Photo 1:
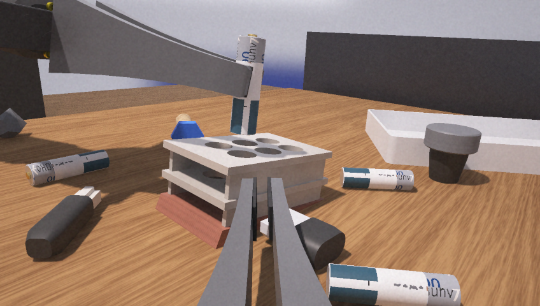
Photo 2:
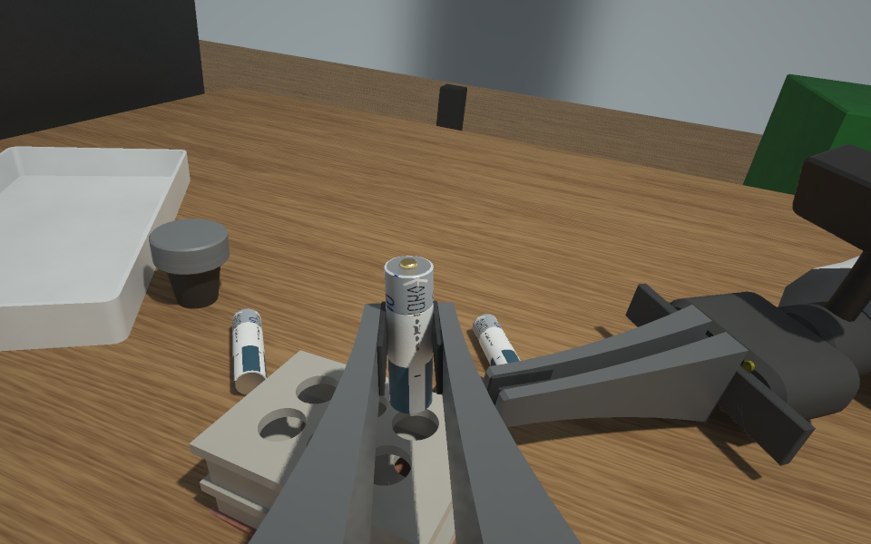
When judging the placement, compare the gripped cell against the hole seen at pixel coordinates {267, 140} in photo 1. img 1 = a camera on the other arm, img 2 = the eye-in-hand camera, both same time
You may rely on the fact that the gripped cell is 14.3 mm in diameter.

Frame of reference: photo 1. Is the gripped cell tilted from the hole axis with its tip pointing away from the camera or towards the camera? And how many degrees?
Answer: 0°
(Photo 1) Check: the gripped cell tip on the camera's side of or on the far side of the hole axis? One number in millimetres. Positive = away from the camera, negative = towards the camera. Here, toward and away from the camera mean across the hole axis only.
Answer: -42
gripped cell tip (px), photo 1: x=242, y=132
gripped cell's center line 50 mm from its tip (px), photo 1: x=252, y=37
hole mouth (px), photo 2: x=282, y=424
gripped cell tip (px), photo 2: x=410, y=399
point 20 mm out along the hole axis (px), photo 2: x=274, y=377
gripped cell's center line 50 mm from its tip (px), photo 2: x=408, y=265
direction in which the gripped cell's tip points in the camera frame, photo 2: [0.00, 0.89, 0.45]
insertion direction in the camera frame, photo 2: [0.00, 0.89, 0.45]
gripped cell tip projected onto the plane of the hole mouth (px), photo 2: x=411, y=425
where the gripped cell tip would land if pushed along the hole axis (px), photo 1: x=240, y=153
